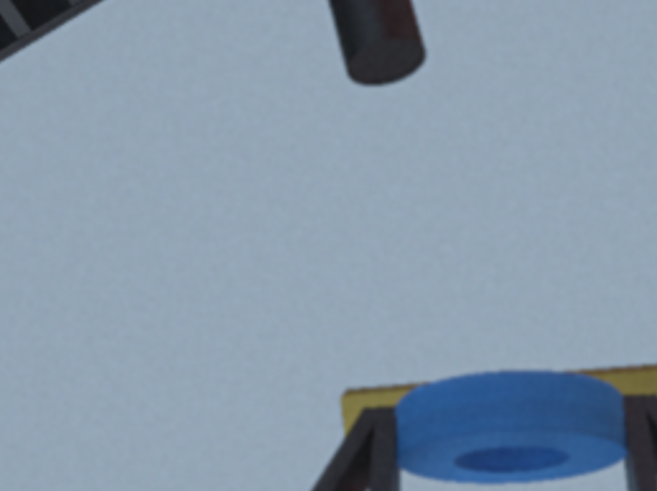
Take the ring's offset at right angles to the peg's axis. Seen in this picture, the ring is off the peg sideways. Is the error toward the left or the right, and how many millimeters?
Toward the right, 2 mm
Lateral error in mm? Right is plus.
2 mm
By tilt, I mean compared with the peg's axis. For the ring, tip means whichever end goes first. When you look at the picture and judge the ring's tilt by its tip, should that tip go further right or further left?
The tip should go further left.
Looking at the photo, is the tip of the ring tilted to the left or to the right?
To the right.
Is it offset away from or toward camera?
Away
